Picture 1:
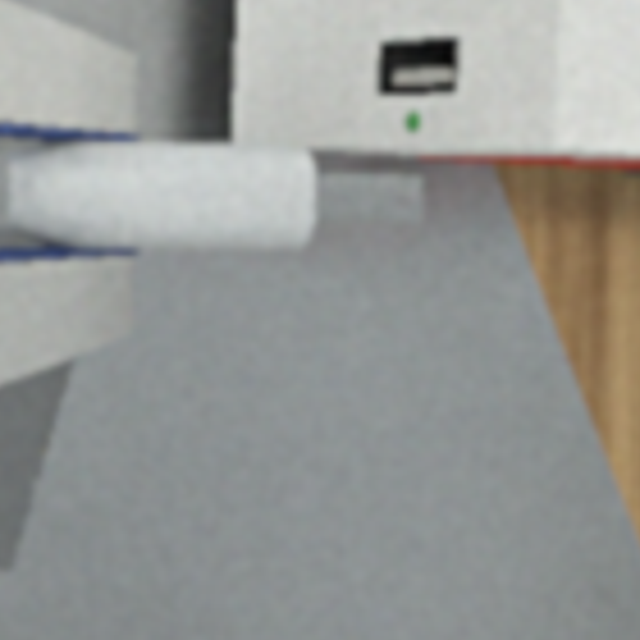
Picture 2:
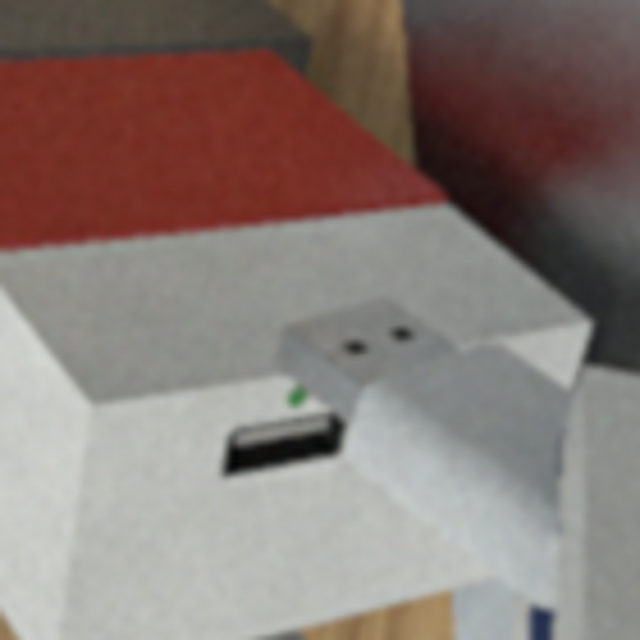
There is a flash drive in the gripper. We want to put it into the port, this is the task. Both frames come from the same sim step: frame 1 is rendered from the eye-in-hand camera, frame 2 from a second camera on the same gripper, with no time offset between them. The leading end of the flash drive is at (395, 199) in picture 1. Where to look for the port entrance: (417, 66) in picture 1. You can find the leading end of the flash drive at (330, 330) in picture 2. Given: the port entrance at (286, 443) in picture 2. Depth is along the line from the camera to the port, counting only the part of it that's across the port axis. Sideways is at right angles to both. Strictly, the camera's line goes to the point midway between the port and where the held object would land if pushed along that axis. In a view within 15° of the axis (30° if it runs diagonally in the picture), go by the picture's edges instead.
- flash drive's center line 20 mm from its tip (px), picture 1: (198, 195)
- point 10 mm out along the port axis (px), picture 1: (329, 59)
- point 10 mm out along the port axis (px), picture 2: (346, 507)
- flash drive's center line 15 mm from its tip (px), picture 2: (449, 418)
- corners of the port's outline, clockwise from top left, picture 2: (231, 432), (347, 411), (338, 453), (222, 475)
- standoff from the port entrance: 1.0 mm
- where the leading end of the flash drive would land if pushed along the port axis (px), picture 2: (324, 324)
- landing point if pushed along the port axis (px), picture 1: (403, 199)

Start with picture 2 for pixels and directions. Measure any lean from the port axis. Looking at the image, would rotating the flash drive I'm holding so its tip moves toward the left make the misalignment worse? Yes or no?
Yes

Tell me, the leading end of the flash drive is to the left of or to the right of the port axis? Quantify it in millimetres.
right, 9.8 mm

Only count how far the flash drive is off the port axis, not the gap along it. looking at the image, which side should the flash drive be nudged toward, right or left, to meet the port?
left

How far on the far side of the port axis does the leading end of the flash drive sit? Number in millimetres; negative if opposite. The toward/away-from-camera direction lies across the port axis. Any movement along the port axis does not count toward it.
-7.9

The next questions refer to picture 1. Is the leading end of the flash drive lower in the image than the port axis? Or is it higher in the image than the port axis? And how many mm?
lower, 12.5 mm
